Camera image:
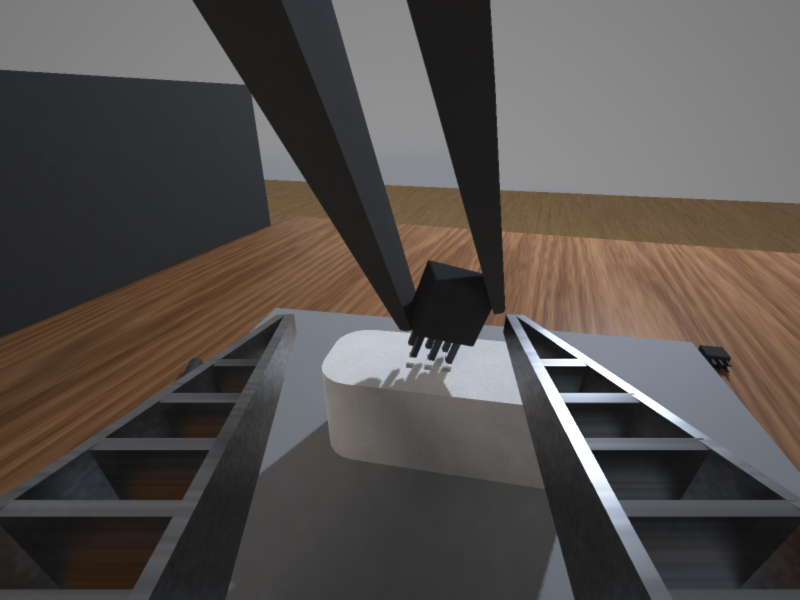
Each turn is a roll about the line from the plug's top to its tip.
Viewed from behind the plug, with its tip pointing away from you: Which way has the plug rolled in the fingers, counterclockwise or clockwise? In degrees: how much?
counterclockwise, 19 degrees
